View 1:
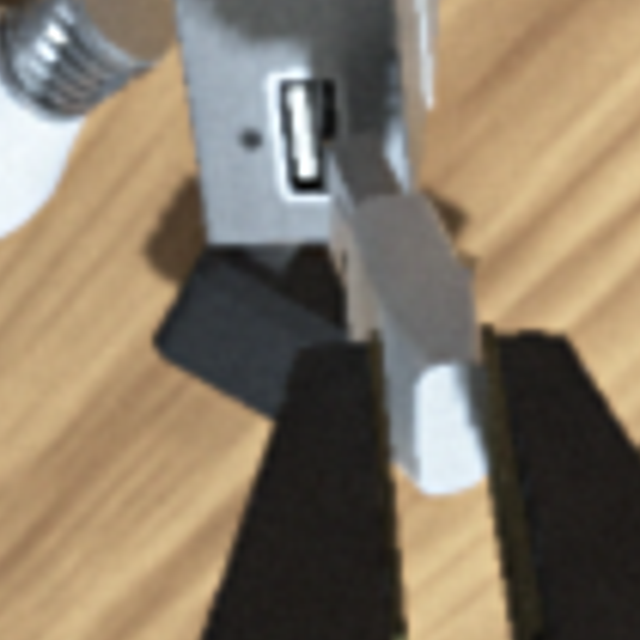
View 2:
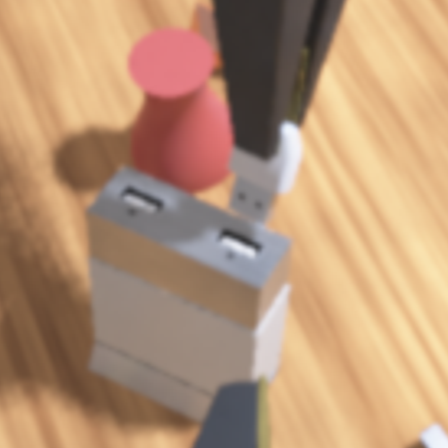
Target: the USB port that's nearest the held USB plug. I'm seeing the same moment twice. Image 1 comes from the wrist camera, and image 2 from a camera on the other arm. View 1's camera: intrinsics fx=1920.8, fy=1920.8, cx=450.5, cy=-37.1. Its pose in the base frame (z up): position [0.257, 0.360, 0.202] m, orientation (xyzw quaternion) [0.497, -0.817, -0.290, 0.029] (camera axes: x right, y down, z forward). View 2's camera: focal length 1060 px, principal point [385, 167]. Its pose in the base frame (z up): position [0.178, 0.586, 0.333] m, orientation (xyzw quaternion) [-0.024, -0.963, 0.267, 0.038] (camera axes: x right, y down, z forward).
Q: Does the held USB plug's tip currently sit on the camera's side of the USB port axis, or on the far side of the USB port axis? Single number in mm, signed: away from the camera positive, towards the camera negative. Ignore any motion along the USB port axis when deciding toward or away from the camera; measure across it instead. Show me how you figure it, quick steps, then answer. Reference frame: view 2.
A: View 2: leading end at [249, 214], USB port at [240, 242]
View 1: leading end at [352, 190], USB port at [310, 137]
Let g be the gap along the axis, d the offset away from view 2's camera, and s the offset to the right in view 2
s ≈ 2.0 mm
In view 2 it looks 7.8 mm out along the axis: 0.61 g + 0.79 d = 7.8
In view 1 it looks 3.9 mm out along the axis: 0.59 g - 0.49 d + 0.64 s = 3.9
Solving: g = 7.7 mm, d = 3.9 mm
Answer: 3.9

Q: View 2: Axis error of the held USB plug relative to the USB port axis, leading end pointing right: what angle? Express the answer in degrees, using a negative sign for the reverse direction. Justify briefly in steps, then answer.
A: Leading end at [249, 214]
10 mm back along its center line: [257, 184]
If it were straight, that would be at [251, 190]
The difference has a component of 5.7 px right
At about 3.78 px/mm, that's 5.7 / 3.78 = 1.5 mm
Its rear end leans asin(1.5 / 10) = 9° that way, so its leading end points left
Answer: -9

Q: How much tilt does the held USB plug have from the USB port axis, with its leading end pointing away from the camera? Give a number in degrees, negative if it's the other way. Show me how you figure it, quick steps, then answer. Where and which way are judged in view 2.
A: If it were straight, the held USB plug would be seen about 39° from end-on
It's seen about 56° from end-on
Its rear end leans 56 - 39 = 17° away from the camera, so its leading end points towards the camera
Answer: -17
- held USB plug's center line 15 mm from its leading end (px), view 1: [399, 302]
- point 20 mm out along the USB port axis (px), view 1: [286, 284]
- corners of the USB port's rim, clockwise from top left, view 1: [275, 79], [333, 77], [345, 193], [289, 195]
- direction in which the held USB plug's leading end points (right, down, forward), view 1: [-0.29, -0.49, 0.82]
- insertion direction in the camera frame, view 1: [0.03, -0.51, 0.86]
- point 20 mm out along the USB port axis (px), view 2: [243, 195]
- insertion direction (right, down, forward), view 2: [-0.14, 0.66, 0.73]
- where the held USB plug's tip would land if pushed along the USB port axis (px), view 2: [248, 232]
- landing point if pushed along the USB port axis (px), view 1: [359, 137]
